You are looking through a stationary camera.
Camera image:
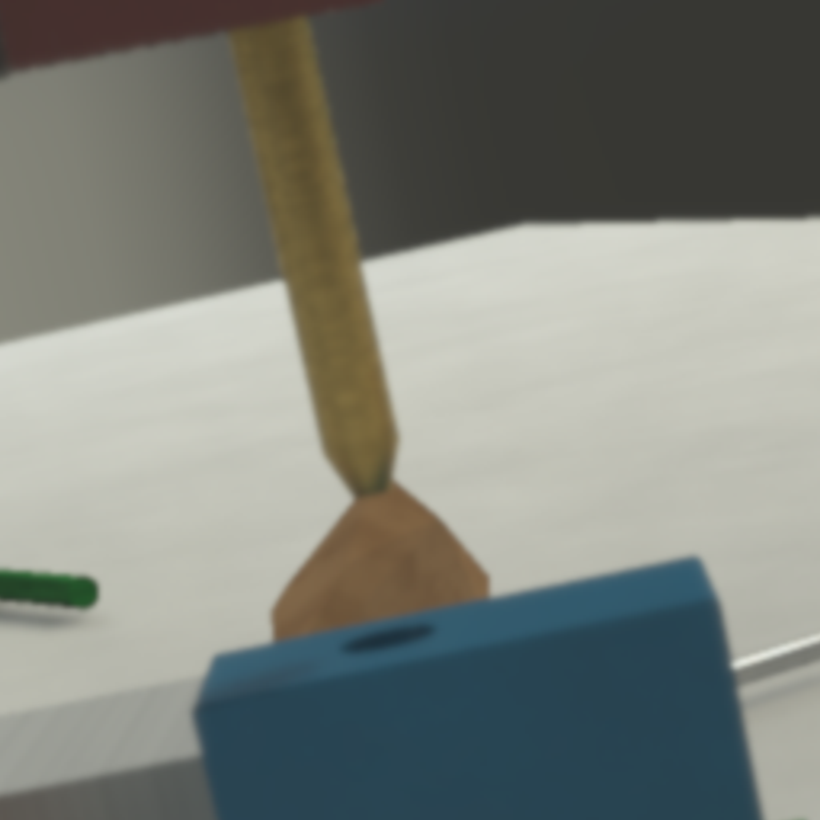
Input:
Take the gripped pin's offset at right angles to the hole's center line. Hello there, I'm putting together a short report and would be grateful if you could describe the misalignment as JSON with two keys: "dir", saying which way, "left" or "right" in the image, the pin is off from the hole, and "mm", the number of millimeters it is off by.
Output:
{"dir": "right", "mm": 1}
